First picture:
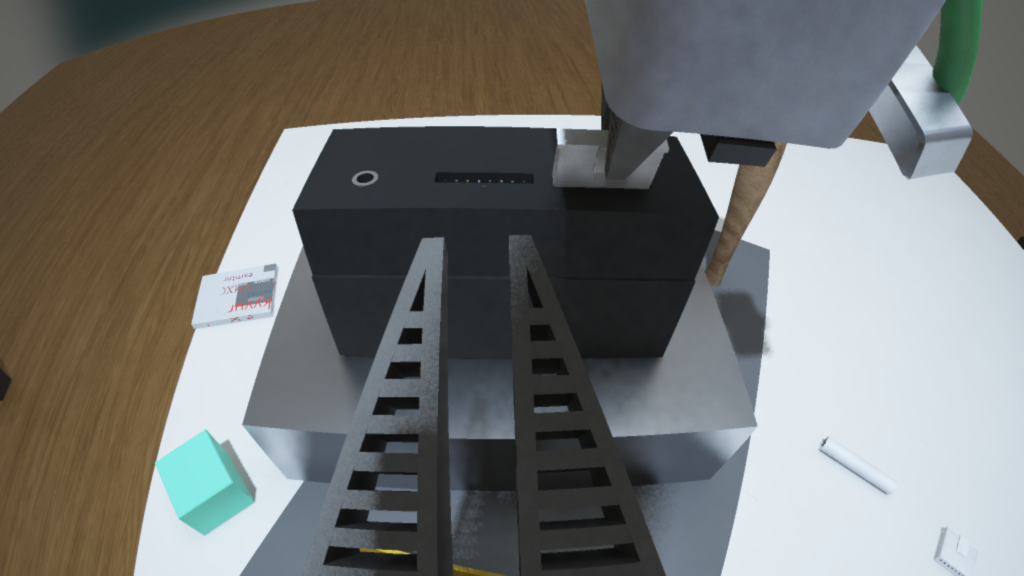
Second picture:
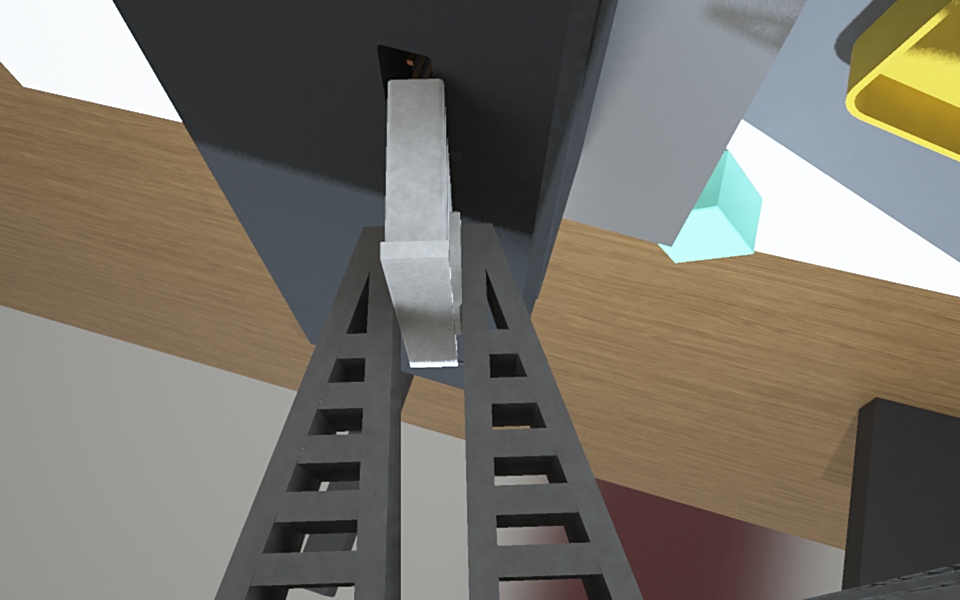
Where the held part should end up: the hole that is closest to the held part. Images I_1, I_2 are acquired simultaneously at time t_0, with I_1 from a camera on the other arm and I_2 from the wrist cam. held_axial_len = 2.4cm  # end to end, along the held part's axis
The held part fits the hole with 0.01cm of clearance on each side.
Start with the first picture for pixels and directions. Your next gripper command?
Swing the held part's rear end 4° to the left and 19° away from the viewer, pivoting on its leading end. Shift the held part 1 mm to the right and 3 mm away from the viewer. Then push it straight in.
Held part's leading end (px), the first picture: (601, 180)
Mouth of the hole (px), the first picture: (604, 181)
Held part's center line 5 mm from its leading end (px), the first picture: (603, 172)
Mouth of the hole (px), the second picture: (414, 143)
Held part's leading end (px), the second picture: (425, 163)
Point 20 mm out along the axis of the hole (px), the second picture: (364, 263)
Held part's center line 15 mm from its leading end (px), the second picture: (425, 257)
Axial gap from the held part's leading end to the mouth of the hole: 1 mm
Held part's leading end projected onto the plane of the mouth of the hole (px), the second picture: (428, 154)
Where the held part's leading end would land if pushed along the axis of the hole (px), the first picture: (600, 184)
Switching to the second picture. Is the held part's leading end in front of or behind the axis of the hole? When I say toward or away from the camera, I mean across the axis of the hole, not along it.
Behind
